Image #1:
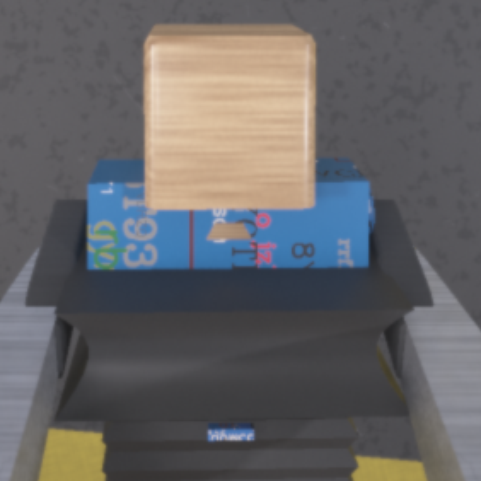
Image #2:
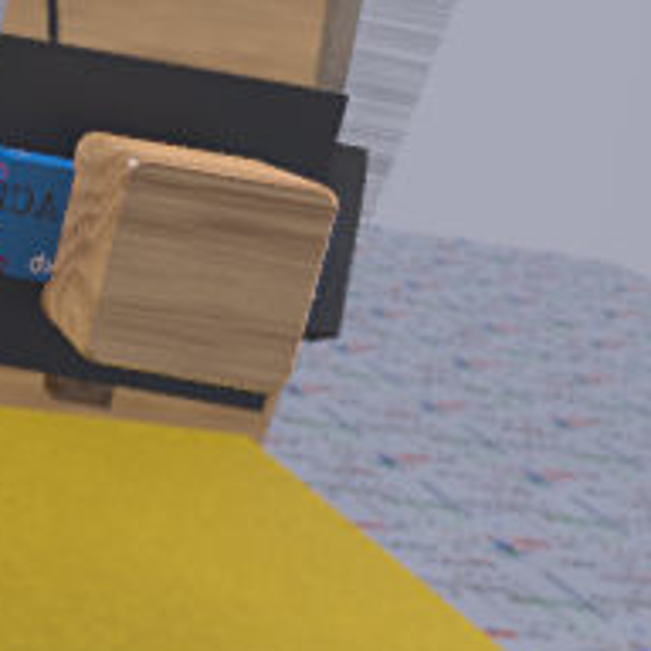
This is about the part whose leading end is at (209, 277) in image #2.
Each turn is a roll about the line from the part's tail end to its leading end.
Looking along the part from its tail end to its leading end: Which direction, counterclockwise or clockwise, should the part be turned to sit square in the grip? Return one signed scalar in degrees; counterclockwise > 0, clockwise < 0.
1
